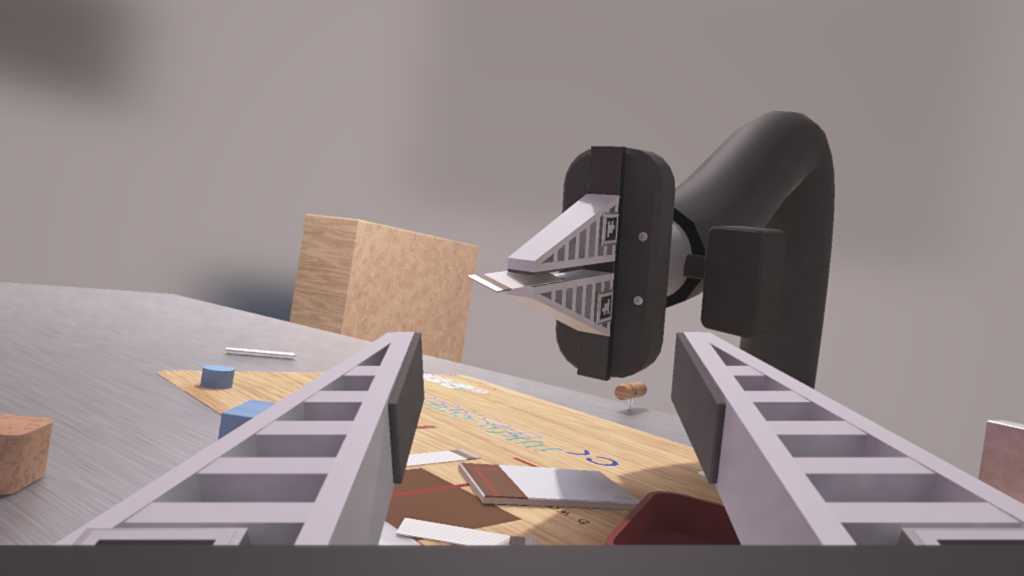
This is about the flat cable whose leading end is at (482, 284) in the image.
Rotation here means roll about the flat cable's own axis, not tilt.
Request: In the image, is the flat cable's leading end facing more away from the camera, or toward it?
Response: toward
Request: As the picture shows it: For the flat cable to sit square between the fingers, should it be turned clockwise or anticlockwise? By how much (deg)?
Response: anticlockwise, 16°
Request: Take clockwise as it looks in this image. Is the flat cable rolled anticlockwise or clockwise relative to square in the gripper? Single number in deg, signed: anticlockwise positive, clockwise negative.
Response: -16
